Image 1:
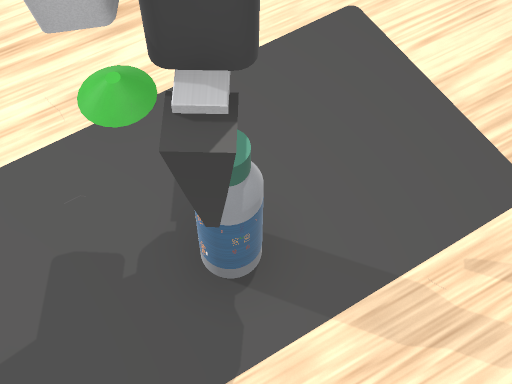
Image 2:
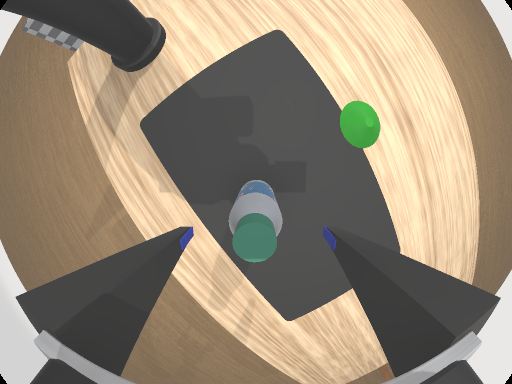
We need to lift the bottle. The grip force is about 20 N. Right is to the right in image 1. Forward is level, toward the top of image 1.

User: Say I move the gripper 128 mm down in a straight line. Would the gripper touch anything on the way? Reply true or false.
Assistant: true
